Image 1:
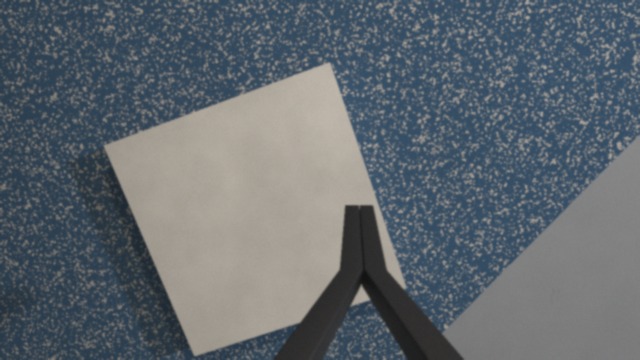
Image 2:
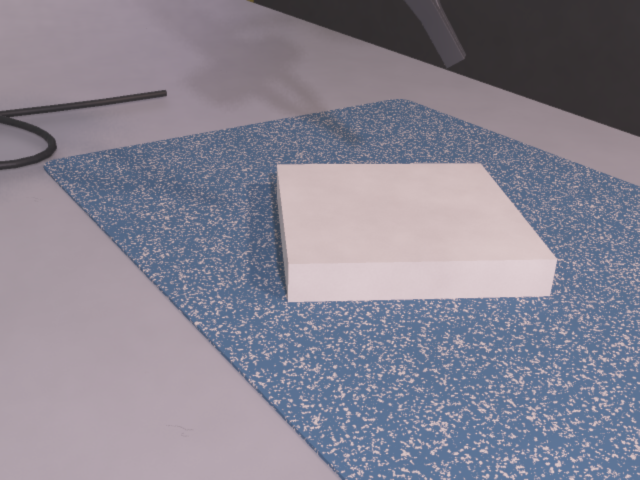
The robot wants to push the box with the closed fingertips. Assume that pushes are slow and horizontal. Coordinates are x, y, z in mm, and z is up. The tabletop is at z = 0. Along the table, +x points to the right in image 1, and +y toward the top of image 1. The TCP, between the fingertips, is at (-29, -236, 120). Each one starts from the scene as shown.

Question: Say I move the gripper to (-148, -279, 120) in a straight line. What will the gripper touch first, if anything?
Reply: Nothing

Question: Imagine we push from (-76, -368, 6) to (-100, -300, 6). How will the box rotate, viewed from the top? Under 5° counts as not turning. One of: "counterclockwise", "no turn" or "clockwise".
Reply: clockwise

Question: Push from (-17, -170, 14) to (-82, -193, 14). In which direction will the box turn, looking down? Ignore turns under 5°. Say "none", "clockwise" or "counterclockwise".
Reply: counterclockwise
